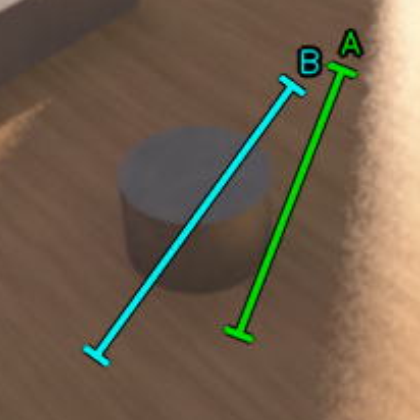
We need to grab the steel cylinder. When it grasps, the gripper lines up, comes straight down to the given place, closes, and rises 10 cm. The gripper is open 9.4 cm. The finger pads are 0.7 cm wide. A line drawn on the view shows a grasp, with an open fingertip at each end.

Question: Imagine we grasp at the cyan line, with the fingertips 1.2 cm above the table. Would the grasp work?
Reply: Yes
